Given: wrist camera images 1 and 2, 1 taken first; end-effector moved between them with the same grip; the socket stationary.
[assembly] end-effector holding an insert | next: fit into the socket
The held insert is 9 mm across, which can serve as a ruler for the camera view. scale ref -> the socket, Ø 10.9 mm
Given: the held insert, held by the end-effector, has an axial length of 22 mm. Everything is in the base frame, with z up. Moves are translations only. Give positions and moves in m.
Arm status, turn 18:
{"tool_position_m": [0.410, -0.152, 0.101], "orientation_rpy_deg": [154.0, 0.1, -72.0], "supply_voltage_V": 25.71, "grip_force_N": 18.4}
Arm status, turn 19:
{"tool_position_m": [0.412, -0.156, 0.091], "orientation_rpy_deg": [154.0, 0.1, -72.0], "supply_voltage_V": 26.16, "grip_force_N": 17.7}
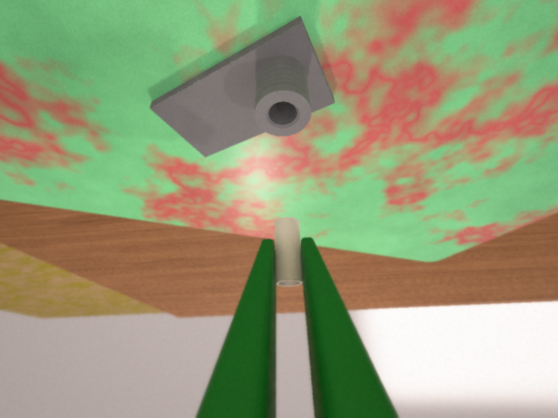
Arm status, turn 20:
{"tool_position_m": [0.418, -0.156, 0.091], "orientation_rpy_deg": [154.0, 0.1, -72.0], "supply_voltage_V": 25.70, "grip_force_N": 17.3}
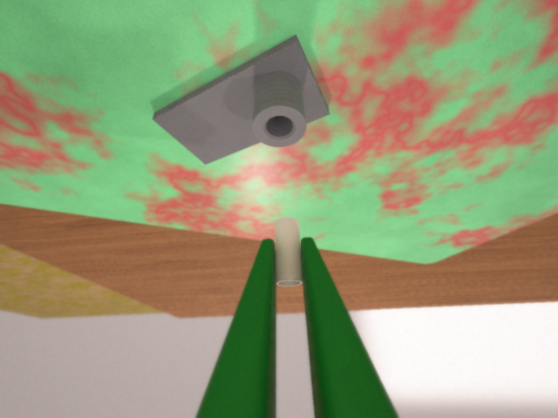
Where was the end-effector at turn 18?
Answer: [0.410, -0.152, 0.101]
